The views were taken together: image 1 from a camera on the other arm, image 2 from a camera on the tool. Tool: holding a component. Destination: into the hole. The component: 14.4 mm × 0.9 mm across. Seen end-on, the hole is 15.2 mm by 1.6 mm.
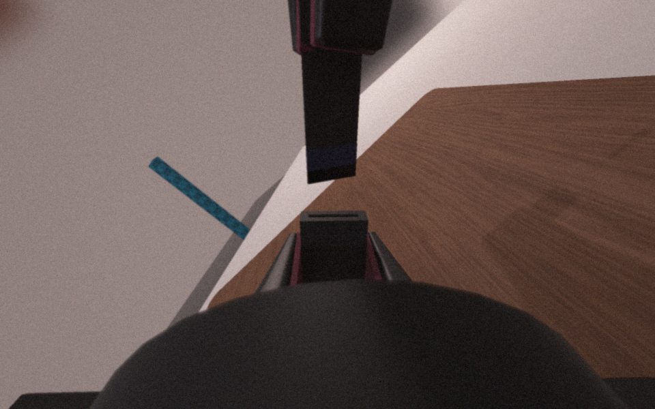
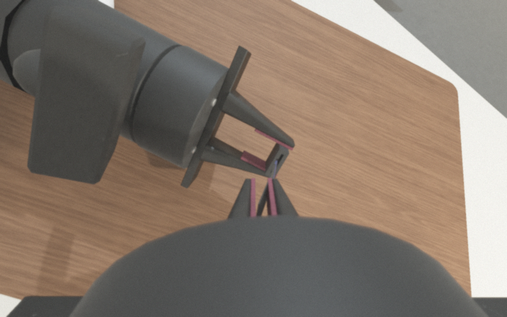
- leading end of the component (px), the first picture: (331, 179)
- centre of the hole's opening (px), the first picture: (333, 215)
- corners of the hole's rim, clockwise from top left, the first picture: (309, 214), (357, 214), (358, 216), (308, 217)
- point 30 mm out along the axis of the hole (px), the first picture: (334, 113)
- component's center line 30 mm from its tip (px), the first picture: (332, 62)
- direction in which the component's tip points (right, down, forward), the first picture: [0.00, 0.84, 0.55]
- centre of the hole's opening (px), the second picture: (276, 164)
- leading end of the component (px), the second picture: (275, 170)
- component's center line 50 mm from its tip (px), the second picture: (258, 213)
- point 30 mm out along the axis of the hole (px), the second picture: (278, 186)
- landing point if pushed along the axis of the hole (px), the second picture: (274, 162)
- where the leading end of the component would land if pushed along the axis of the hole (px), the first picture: (331, 218)
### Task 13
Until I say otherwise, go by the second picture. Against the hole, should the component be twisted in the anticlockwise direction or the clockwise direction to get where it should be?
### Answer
clockwise
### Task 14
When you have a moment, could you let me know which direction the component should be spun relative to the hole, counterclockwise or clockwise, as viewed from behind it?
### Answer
Clockwise
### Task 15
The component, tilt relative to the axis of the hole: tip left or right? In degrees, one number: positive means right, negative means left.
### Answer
7.9
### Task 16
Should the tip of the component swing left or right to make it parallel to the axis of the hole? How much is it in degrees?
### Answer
left, 7.9°
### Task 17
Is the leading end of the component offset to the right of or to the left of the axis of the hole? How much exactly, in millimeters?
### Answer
left, 1.2 mm
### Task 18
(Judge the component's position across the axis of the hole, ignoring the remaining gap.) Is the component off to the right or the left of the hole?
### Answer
It's off to the left.
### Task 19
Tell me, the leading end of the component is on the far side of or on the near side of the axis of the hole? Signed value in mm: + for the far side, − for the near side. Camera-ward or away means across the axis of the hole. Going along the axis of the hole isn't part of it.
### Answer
-1.5
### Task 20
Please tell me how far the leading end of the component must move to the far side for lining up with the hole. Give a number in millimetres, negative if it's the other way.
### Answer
1.5
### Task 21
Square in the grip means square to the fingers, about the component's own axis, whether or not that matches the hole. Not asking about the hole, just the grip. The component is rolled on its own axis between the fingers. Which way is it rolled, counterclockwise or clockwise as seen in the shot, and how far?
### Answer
Clockwise, 8.2°
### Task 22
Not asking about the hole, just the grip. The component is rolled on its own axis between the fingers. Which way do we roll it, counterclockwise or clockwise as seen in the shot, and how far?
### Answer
Counterclockwise, 8.2°
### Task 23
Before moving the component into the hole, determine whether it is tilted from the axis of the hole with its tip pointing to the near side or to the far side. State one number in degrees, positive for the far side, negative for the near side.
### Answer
5.3
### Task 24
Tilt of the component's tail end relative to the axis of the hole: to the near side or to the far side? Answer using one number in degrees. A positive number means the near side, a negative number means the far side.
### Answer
5.3
